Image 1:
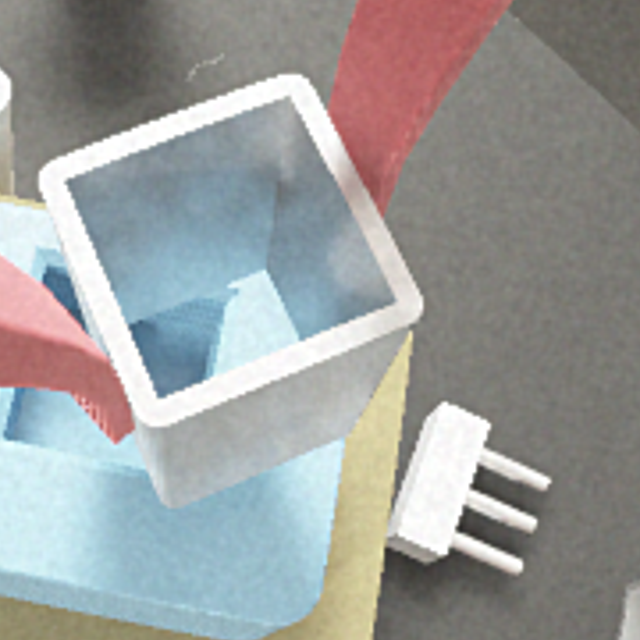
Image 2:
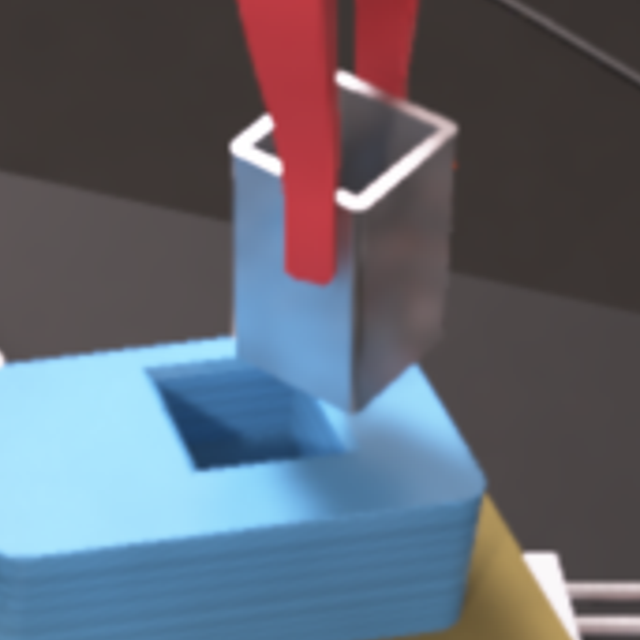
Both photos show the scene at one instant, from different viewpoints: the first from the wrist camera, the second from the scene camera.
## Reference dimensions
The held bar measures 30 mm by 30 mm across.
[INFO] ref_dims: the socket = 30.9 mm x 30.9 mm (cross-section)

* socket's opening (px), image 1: (118, 364)
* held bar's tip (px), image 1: (221, 377)
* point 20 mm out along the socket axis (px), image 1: (127, 318)
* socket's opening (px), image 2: (249, 408)
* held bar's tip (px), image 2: (339, 343)
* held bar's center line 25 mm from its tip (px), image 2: (341, 246)
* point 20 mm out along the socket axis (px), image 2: (259, 327)
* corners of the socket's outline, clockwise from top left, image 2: (153, 372), (298, 354), (349, 446), (198, 465)
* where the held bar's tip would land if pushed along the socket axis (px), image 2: (328, 414)
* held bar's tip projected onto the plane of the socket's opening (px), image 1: (204, 412)
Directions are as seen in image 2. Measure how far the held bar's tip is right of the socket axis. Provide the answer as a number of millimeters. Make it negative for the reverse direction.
15.6
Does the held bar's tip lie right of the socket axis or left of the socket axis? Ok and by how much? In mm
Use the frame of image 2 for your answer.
15.6 mm right
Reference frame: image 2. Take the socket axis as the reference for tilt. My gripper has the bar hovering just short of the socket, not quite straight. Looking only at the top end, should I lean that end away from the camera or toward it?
Away from the camera.
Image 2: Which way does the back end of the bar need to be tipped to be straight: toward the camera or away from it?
The back end needs to be tipped away from the camera.
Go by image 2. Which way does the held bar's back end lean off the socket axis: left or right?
left
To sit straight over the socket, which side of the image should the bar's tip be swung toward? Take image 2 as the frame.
Left
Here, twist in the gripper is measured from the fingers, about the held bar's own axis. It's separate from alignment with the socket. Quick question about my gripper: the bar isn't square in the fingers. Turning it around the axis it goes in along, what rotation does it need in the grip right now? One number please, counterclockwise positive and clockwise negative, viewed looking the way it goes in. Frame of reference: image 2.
18°
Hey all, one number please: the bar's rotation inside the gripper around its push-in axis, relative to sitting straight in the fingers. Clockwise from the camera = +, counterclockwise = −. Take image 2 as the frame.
18°
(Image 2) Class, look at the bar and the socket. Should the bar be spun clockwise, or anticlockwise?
clockwise
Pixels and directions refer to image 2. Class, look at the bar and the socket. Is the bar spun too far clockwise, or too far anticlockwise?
anticlockwise
